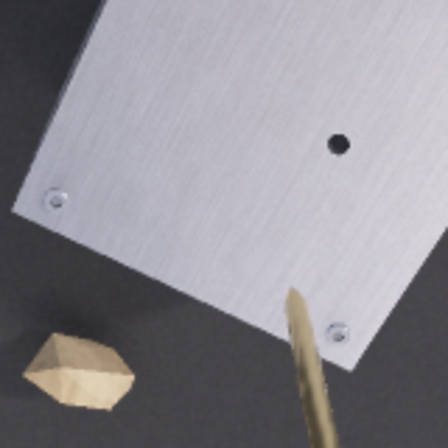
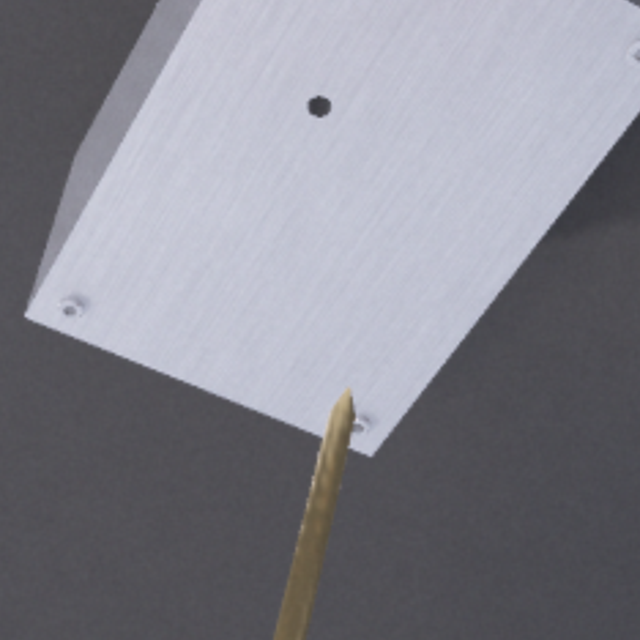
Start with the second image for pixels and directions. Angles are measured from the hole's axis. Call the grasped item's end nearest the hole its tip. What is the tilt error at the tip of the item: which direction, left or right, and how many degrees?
Right, 8.3°
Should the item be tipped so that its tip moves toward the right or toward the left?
Its tip should move toward the left.
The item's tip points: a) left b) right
b
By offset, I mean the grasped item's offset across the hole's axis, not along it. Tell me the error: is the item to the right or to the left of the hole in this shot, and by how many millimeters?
To the right, 5.1 millimeters
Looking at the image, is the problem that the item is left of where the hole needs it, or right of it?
It's right of it.
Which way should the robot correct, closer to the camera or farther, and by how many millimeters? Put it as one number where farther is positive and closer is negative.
-4.5 mm
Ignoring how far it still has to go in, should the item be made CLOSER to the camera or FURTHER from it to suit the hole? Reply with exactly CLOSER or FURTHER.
CLOSER
